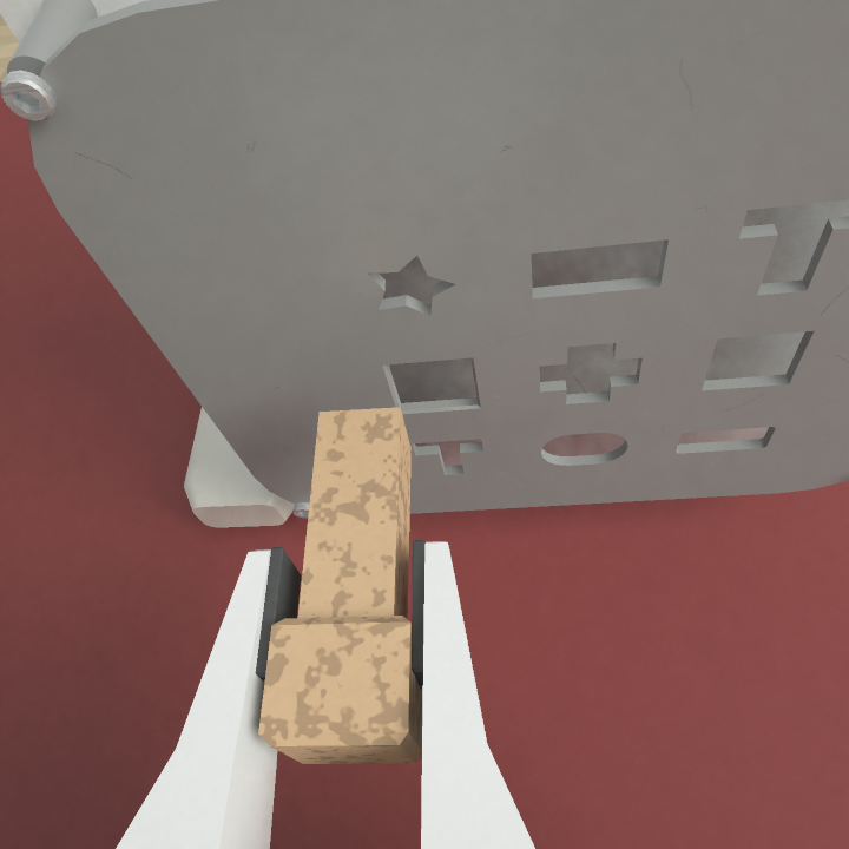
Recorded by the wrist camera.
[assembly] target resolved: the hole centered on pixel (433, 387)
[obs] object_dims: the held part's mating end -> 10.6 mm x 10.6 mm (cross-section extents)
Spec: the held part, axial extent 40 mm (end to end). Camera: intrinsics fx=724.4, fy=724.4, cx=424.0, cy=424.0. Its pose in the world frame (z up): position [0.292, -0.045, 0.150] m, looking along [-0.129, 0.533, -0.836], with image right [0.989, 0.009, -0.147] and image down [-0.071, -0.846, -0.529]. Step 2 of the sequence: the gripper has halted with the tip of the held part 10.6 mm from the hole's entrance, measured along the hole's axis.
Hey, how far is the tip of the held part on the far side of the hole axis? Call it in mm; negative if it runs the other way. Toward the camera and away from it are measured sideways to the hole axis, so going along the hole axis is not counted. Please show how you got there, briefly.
Tip at (367, 431), hole at (433, 387)
Gap along the axis ≈ 10.6 mm
Pushed straight in, it lands at (370, 367)
Its miss has a component of 17.9 px to the near side
Scale that way ≈ 4.05 px/mm
Offset = 17.9 / 4.05 = 4.4 mm
Final answer: -4.4
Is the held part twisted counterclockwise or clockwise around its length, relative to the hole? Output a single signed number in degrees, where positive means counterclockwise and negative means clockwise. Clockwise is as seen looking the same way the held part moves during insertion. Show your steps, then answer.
Across its tip, its midline runs from (328, 433) to (406, 429)
Matched to the hole, that would run from (328, 433) to (405, 428)
So it's rolled about 2° clockwise
Final answer: -2
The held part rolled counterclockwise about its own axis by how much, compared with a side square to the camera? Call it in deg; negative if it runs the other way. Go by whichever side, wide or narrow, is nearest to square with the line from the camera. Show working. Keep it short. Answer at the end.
Across its tip, its midline runs from (328, 433) to (406, 429)
Square to the camera, that would run from (327, 428) to (406, 433)
So it's rolled about 12° counterclockwise
Final answer: 12
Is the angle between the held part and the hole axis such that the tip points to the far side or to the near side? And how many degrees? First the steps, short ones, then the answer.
If it were straight, the held part would be seen about 58° from end-on
It's seen about 58° from end-on
Its tail end leans 58 - 58 = 0°
Final answer: 0°
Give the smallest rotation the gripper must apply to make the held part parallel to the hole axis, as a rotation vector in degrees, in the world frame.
[0, 0, 0]
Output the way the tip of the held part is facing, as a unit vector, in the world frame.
[0.00, 1.00, 0.00]
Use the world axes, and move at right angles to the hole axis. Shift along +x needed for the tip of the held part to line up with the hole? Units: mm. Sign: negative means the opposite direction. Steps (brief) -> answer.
Move right ≈ 9.2 mm, along [0.98, 0.00, -0.19]
Move to the far side ≈ 4.4 mm, along [-0.19, 0.00, -0.98]
x: 9.2 × 0.98 + 4.4 × -0.19 = 8.2 mm
Final answer: 8.2
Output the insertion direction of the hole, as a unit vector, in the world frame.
[0.00, 1.00, 0.00]
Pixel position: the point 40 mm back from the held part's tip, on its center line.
(347, 755)
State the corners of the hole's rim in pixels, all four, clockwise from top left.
(385, 366), (470, 359), (478, 407), (400, 412)
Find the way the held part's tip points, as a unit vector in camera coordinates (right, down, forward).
[0.01, -0.85, 0.53]
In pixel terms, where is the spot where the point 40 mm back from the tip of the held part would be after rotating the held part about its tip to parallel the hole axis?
(347, 755)
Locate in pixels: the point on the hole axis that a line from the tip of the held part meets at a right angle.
(433, 449)
